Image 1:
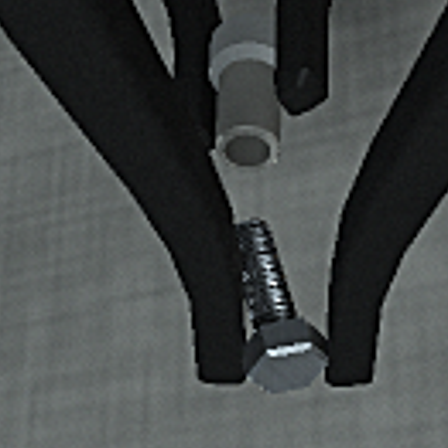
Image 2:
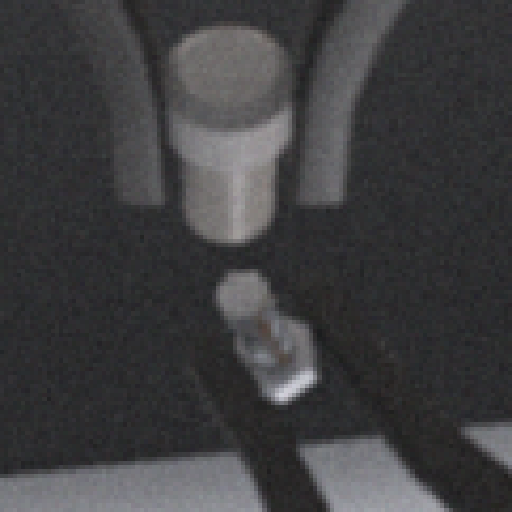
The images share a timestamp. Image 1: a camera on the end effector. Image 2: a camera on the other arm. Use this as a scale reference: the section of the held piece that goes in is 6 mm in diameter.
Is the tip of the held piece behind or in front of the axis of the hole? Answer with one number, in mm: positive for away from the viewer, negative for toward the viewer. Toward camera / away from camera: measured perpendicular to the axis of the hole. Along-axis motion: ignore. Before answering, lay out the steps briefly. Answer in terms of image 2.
Image 2: tip at [242, 294], hole at [228, 206]
Image 1: tip at [248, 233], hole at [247, 151]
Let g be the gap along the axis, d the offset away from image 2's camera, and s the offset to the right in image 2
s ≈ 1.6 mm
In image 2 it looks 10.2 mm out along the axis: 0.53 g - 0.85 d + 0.01 s = 10.2
In image 1 it looks 10.8 mm out along the axis: 0.72 g + 0.58 d - 0.38 s = 10.8
Solving: g = 17.0 mm, d = -1.4 mm
Answer: -1.4
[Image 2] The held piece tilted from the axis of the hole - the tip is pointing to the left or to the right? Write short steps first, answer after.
Tip at [242, 294]
20 mm back along its center line: [275, 354]
If it were straight, that would be at [240, 371]
The difference has a component of 34.7 px to the right
At about 7.84 px/mm, that's 34.7 / 7.84 = 4.4 mm
Its rear end leans asin(4.4 / 20) = 13° that way, so its tip points to the left
Answer: Left
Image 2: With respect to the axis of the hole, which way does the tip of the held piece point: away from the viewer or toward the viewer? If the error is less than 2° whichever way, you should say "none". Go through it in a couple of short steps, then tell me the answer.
Tip at [242, 294]
20 mm back along its center line: [275, 354]
If it were straight, that would be at [240, 371]
The difference has a component of 14.8 px away from the viewer
At about 7.17 px/mm, that's 14.8 / 7.17 = 2.1 mm
Its rear end leans asin(2.1 / 20) = 6° that way, so its tip points toward the viewer
Answer: Toward
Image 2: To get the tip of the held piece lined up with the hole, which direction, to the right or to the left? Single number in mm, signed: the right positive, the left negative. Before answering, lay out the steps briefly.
Tip at [242, 294], hole at [228, 206]
Gap along the axis ≈ 16.9 mm
Pushed straight in, it lands at [243, 217]
Its miss has a component of 14.9 px to the right
Scale that way ≈ 9.36 px/mm
Offset = 14.9 / 9.36 = 1.6 mm
Answer: -1.6
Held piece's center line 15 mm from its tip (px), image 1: [274, 319]
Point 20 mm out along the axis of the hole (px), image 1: [243, 260]
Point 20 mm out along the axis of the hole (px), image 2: [228, 297]
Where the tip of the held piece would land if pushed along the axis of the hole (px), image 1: [252, 141]
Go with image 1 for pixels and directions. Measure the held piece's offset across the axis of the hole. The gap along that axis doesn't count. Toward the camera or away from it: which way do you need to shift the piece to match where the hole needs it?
Away
